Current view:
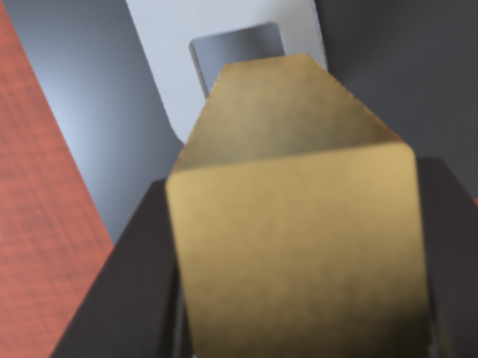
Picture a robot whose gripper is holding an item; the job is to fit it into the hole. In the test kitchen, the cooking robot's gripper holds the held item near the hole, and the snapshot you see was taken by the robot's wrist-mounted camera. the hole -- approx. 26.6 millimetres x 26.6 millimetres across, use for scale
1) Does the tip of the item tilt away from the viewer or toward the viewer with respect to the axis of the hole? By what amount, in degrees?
Away, 17 deg
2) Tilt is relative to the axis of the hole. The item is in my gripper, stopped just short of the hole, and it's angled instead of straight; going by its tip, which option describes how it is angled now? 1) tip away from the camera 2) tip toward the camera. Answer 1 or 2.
1
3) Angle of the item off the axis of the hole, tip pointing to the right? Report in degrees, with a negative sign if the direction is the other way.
-2
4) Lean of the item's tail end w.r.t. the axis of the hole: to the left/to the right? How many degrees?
Right, 2 deg
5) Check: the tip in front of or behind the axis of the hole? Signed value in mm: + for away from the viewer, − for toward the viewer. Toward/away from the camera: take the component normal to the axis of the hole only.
1.9
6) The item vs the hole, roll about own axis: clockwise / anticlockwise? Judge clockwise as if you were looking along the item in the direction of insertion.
Clockwise
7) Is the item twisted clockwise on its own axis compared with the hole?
Yes
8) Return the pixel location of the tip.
[271, 101]
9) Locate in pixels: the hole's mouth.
[244, 72]
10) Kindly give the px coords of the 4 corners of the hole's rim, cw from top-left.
[190, 41], [276, 22], [296, 102], [214, 118]
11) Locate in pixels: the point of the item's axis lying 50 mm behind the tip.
[280, 151]
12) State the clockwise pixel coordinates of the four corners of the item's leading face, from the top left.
[221, 64], [309, 52], [320, 138], [233, 150]
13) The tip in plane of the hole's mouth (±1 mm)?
No
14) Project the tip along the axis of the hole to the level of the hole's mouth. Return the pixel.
[272, 82]
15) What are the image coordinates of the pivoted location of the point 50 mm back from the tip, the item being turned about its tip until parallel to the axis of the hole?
[260, 217]
